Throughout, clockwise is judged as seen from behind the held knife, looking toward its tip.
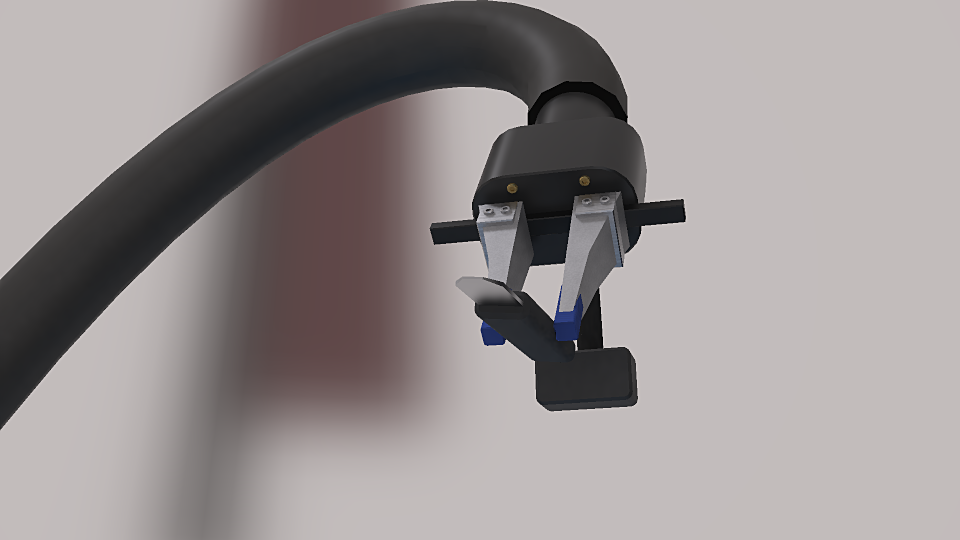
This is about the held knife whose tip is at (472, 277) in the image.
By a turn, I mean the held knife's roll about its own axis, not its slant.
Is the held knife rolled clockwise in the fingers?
no
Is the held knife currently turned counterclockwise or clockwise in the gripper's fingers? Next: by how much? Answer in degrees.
counterclockwise, 6°
